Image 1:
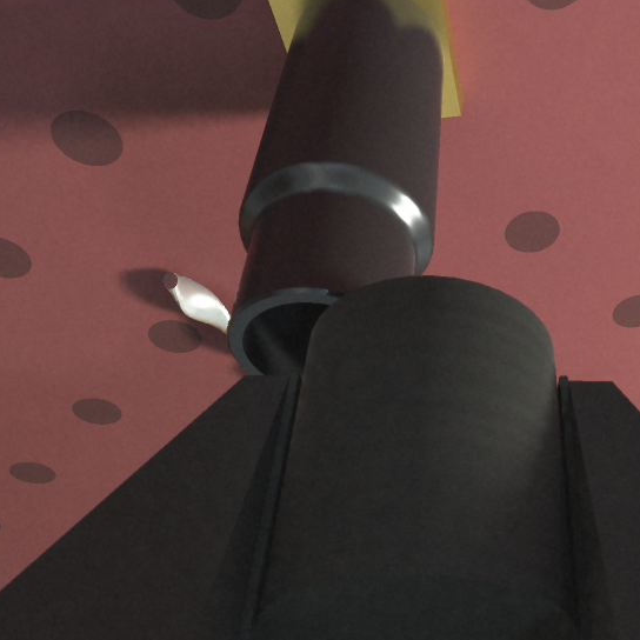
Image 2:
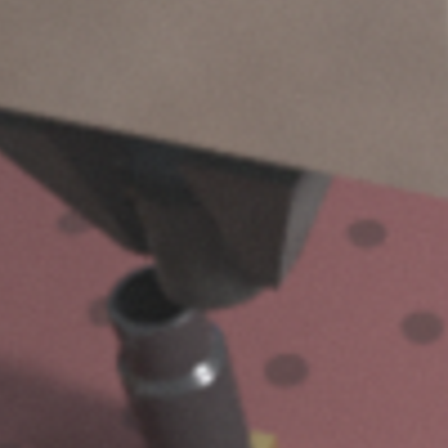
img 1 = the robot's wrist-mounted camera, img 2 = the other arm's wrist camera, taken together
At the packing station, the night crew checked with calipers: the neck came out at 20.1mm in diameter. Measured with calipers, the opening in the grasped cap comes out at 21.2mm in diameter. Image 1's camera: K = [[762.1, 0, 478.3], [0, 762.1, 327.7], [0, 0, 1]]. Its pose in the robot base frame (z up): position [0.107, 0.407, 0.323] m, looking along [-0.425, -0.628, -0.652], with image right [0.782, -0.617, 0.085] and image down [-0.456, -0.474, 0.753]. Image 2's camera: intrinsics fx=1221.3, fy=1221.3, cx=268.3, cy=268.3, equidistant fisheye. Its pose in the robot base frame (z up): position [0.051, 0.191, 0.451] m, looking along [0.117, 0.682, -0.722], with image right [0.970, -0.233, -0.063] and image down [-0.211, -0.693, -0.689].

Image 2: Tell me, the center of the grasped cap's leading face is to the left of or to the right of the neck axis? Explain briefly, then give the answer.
Leading end at (218, 267), neck at (153, 295)
Gap along the axis ≈ 5.9 mm
Pushed straight on, it lands at (223, 287)
Its miss has a component of 70.5 px right
Scale that way ≈ 4.87 px/mm
Offset = 70.5 / 4.87 = 14.5 mm
Answer: Right

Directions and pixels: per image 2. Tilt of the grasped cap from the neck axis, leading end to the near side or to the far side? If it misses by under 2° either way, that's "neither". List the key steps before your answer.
If it were straight, the grasped cap would be seen about 46° from end-on
It's seen about 46° from end-on
Its tail end leans 46 - 46 = 0°
Answer: neither
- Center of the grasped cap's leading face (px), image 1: (432, 357)
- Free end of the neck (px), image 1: (317, 351)
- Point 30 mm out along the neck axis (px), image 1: (270, 623)
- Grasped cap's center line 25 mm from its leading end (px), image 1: (419, 606)
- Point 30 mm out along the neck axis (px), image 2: (119, 186)
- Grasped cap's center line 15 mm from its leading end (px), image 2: (205, 212)
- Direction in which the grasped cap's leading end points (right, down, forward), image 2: [0.15, 0.70, 0.70]
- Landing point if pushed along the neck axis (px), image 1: (434, 313)

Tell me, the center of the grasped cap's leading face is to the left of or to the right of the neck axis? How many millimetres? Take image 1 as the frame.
Right, 12.0 mm

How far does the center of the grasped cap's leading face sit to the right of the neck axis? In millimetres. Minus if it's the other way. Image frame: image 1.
12.0
